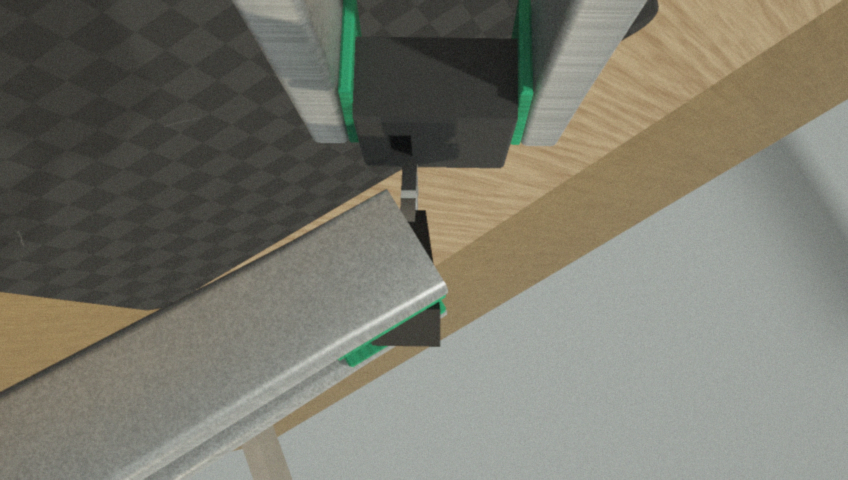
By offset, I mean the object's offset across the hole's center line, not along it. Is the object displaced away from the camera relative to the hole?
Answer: Yes
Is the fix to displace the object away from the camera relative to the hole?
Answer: No
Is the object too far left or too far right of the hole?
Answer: right
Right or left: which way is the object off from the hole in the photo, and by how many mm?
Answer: Right, 2.2 mm
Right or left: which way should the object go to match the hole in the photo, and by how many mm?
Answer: Left, 2.2 mm
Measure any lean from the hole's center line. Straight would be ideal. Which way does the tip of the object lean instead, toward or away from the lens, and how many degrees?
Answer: Away from the lens, 17°
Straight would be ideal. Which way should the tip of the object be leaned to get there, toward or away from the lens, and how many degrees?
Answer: Toward the lens, 17°
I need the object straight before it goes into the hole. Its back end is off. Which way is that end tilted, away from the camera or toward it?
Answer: Toward the camera.
